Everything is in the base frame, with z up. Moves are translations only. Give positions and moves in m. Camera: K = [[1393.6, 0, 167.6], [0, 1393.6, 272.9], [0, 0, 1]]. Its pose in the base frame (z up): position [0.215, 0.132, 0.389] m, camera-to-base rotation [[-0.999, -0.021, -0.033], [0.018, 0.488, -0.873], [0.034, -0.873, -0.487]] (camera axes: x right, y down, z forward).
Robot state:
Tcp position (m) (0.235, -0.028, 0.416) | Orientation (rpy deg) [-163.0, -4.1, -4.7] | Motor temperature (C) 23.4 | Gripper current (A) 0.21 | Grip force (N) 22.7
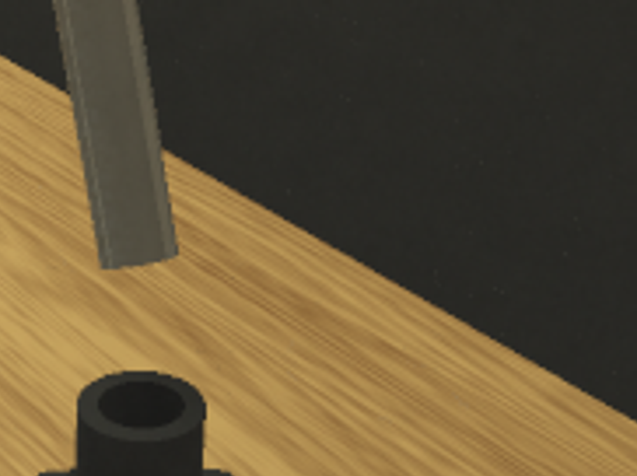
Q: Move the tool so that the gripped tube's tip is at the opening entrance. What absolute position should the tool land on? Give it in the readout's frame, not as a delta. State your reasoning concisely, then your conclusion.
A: Now at (0.235, -0.028, 0.416)
Move by (-0.001, 0.005, -0.014)
x: 0.235 - 0.001 = 0.234
y: -0.028 + 0.005 = -0.023
z: 0.416 - 0.014 = 0.402
Answer: (0.234, -0.023, 0.402)
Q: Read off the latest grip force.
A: 22.7 N
